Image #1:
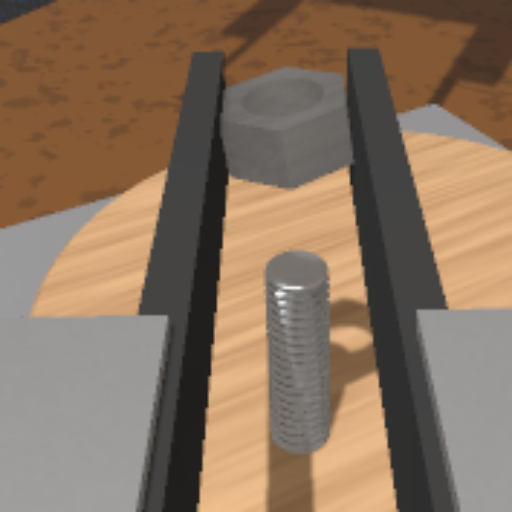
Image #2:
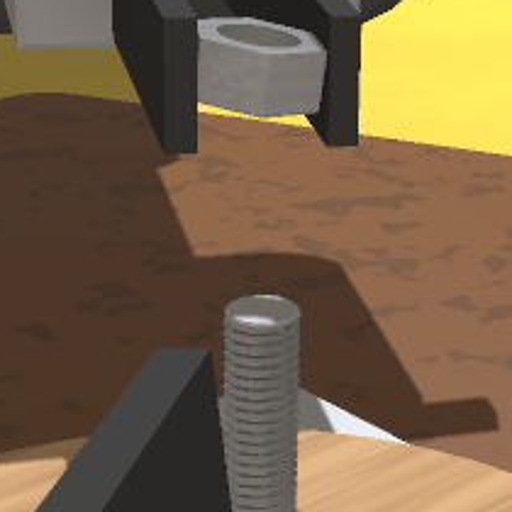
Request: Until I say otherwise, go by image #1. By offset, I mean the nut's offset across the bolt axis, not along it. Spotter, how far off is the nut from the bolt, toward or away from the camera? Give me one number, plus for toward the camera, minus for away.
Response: +8.5 mm

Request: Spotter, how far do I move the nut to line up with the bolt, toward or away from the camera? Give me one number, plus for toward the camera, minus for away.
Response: -8.5 mm

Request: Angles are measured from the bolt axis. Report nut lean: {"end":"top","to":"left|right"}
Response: {"end":"top","to":"left"}

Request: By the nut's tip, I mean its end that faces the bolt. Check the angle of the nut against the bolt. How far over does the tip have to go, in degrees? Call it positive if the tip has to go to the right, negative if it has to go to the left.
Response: -7°
